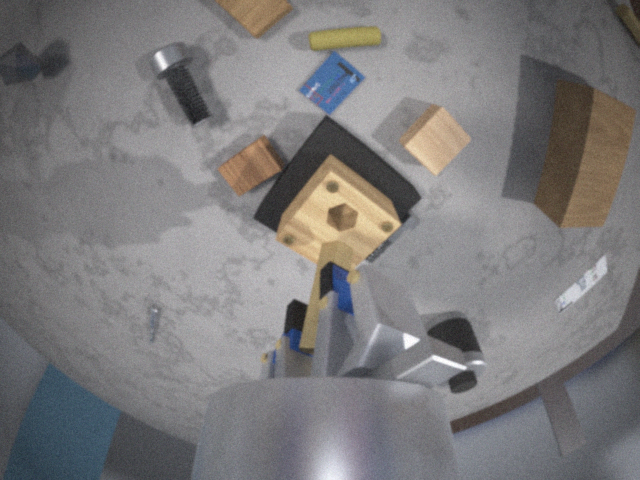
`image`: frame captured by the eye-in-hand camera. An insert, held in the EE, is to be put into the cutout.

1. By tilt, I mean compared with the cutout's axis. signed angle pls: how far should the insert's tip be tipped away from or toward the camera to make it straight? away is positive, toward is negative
+16.3°

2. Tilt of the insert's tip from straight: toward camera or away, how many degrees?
Toward, 16.3°

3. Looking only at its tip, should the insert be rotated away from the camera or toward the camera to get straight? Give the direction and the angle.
Away from the camera, 16.3°

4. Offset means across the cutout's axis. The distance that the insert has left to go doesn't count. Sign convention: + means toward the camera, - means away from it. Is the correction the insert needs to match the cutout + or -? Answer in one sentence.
The correction is +.

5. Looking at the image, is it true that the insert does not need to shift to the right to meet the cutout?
No

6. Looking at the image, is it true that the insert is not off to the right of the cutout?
Yes

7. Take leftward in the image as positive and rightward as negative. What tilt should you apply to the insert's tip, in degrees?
9.8°

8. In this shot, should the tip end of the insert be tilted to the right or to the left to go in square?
It should be tilted to the left.

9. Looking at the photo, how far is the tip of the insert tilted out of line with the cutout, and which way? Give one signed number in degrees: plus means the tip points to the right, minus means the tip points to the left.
9.8°
